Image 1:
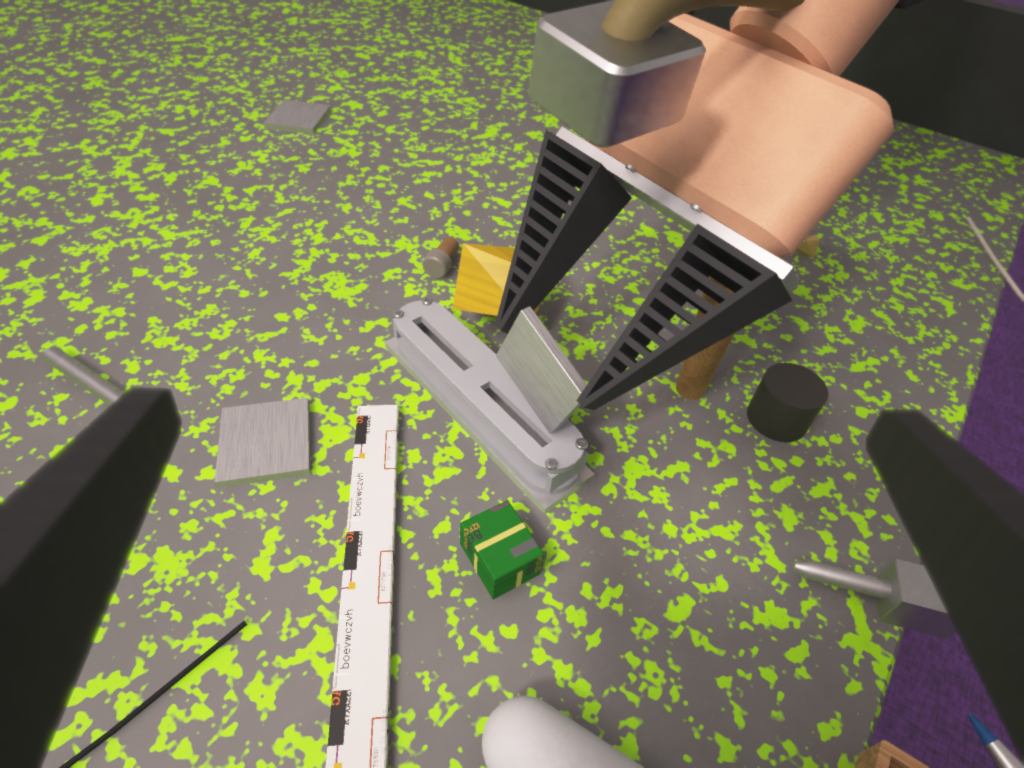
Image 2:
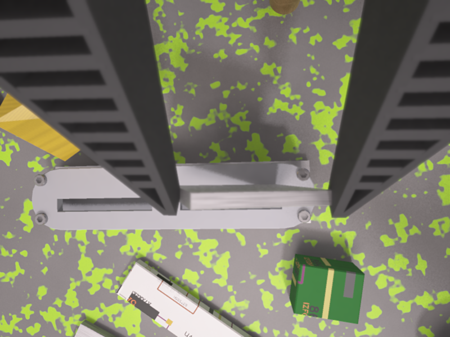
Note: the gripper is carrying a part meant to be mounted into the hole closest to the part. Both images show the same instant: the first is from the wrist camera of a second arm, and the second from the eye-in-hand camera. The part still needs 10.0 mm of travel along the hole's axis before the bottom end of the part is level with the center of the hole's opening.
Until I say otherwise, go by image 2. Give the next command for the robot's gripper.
Tilt the part's tail end 21° to the left, pivoting on its leading end. Move the part 0.006 m toward the bottom of the picture. Then push it straight in.
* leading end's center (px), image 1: (526, 392)
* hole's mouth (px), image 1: (515, 412)
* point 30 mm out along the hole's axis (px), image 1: (519, 368)
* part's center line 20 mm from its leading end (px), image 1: (539, 373)
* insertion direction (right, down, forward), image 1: [-0.06, 0.68, 0.73]
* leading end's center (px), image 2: (227, 190)
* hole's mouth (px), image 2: (230, 202)
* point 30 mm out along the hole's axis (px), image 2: (224, 211)
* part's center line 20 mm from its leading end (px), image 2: (242, 194)
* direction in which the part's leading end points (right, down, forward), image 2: [-0.27, 0.01, 0.96]
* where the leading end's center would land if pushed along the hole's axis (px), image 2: (229, 189)
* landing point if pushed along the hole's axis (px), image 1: (524, 406)
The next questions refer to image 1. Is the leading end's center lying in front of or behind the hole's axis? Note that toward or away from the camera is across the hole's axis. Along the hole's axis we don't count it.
behind
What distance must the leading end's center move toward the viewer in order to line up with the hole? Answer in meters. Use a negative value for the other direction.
0.005
